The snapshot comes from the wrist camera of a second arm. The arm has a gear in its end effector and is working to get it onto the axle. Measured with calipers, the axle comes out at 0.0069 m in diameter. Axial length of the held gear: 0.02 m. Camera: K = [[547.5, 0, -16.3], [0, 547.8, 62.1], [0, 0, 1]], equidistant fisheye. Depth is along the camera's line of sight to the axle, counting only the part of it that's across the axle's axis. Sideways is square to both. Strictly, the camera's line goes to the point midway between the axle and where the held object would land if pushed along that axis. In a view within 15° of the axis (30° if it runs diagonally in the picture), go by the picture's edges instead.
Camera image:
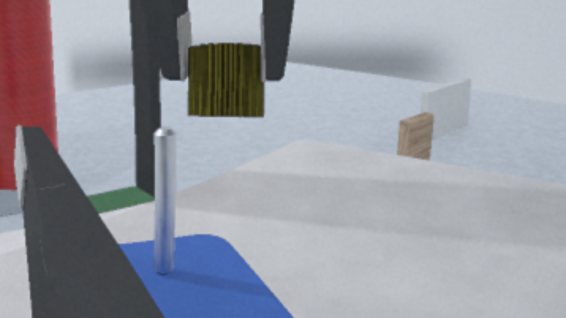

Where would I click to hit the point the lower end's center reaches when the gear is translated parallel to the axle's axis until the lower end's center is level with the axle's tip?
(225, 133)

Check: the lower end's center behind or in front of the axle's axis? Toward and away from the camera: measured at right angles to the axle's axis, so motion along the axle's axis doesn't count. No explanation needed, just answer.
in front

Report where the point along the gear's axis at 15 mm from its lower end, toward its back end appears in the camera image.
(226, 65)

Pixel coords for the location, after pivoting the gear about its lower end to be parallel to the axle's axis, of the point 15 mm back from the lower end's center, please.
(225, 65)

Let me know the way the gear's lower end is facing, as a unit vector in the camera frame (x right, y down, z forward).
[-0.05, 0.99, -0.09]

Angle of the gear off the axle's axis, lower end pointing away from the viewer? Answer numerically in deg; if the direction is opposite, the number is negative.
-14

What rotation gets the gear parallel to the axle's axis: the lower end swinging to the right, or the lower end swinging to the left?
right

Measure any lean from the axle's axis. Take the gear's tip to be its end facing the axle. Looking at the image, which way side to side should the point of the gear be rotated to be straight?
Right

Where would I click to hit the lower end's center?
(225, 116)

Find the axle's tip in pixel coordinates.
(165, 128)

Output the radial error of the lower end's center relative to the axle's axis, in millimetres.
20.1 mm
